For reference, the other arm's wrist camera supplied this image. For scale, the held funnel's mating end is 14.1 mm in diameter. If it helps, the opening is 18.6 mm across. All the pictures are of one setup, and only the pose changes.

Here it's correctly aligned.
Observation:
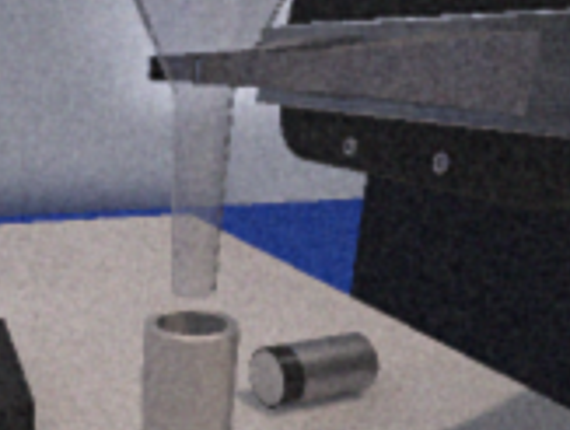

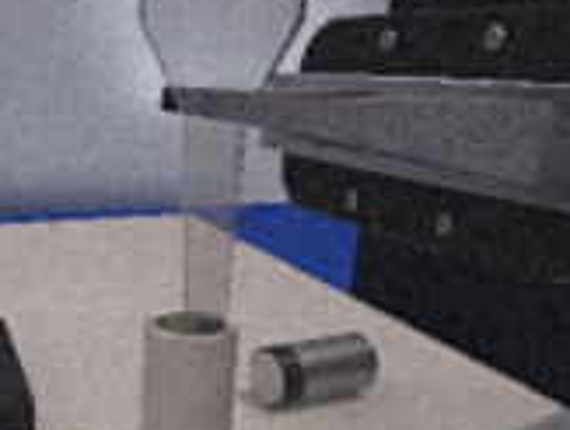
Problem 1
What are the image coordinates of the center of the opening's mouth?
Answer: (191, 323)
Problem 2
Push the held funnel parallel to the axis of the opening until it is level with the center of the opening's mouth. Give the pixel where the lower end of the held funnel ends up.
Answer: (205, 323)
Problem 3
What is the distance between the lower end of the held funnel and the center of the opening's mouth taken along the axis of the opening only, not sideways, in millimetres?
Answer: 3.1 mm

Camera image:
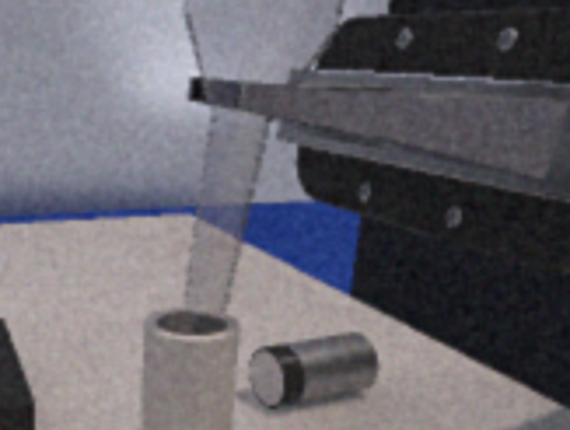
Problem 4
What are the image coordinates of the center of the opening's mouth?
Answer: (191, 323)
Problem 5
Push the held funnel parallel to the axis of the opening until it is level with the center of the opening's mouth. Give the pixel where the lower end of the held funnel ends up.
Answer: (203, 321)
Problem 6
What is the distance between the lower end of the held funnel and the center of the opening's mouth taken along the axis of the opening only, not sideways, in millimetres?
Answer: 3.1 mm

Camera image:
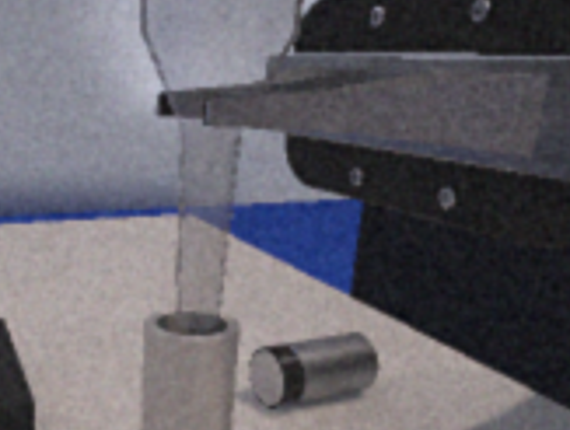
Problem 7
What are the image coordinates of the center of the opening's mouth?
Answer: (191, 323)
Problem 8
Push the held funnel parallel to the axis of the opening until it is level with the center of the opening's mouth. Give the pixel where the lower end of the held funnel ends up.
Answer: (197, 322)
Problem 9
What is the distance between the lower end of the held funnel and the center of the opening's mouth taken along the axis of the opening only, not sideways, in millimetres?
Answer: 0.4 mm

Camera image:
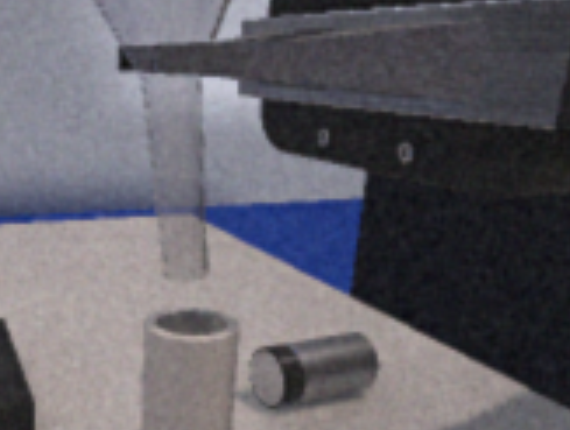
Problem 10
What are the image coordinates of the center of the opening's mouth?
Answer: (191, 323)
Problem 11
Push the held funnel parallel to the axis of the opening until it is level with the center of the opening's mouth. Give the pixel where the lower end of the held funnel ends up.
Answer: (183, 319)
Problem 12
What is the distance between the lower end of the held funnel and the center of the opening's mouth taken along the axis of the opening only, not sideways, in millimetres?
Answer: 11.8 mm

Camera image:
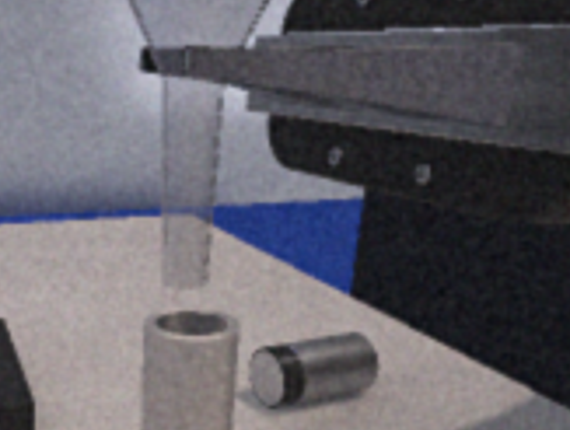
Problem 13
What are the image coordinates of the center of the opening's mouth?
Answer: (191, 323)
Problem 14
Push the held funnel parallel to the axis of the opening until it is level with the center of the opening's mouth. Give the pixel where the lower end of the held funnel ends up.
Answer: (182, 321)
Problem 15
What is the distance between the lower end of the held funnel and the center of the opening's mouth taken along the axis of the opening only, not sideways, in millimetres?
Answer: 10.5 mm

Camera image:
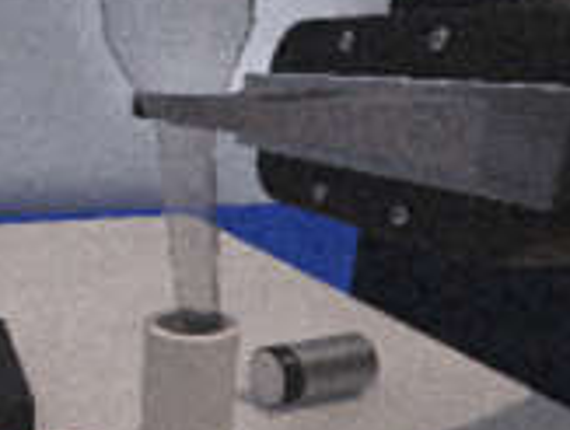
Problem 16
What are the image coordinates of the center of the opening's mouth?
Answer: (191, 323)
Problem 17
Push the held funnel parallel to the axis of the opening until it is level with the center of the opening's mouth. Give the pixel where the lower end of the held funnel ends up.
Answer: (198, 315)
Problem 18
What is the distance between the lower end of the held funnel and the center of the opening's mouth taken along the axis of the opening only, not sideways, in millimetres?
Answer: 1.0 mm

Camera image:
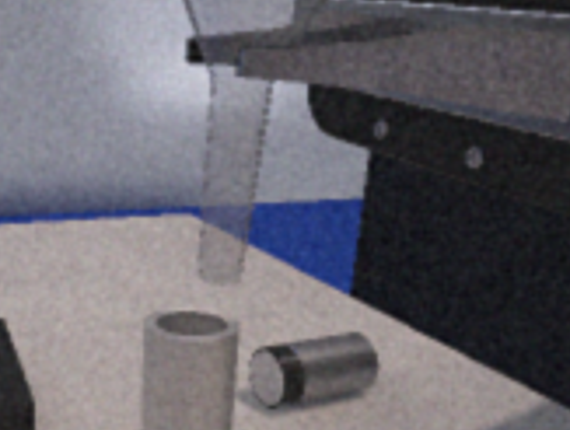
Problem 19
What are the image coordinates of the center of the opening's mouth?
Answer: (191, 323)
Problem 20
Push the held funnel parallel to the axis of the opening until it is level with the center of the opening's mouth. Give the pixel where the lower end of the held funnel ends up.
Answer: (215, 320)
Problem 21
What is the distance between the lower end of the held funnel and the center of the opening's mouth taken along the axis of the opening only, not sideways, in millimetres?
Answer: 11.6 mm
